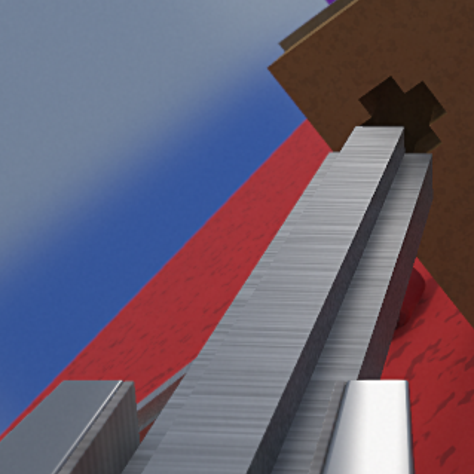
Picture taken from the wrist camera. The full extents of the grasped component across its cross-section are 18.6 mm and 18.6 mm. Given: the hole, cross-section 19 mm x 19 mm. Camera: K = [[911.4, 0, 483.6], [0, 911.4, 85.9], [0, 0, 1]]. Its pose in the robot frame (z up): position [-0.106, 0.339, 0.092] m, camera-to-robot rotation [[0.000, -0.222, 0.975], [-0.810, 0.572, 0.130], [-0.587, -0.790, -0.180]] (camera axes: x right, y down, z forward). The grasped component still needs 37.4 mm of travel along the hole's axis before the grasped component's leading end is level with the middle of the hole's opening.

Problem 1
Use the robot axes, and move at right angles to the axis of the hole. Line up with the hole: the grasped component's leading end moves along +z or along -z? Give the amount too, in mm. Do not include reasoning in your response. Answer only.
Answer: 0.0 mm
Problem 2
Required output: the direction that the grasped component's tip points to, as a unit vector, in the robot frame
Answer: [1.00, -0.08, 0.01]
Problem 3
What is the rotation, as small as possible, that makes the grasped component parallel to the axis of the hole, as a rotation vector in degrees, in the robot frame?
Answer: [0, 1, 5]
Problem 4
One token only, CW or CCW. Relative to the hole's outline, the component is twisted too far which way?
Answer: CW
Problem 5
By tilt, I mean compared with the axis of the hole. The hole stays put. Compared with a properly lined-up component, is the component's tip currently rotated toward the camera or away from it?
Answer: The tip is rotated 4° toward the camera.
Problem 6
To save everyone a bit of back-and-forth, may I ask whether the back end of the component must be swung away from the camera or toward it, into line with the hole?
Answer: Toward
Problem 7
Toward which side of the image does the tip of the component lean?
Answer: Right
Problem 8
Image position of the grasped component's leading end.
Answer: (381, 175)
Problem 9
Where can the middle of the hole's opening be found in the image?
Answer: (400, 121)
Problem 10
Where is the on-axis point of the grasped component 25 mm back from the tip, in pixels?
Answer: (354, 235)
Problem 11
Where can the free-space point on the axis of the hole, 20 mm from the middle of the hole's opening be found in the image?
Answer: (391, 147)
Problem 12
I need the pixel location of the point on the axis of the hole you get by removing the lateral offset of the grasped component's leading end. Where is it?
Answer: (382, 175)
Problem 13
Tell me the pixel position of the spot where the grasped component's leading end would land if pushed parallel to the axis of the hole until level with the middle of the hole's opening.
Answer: (400, 121)
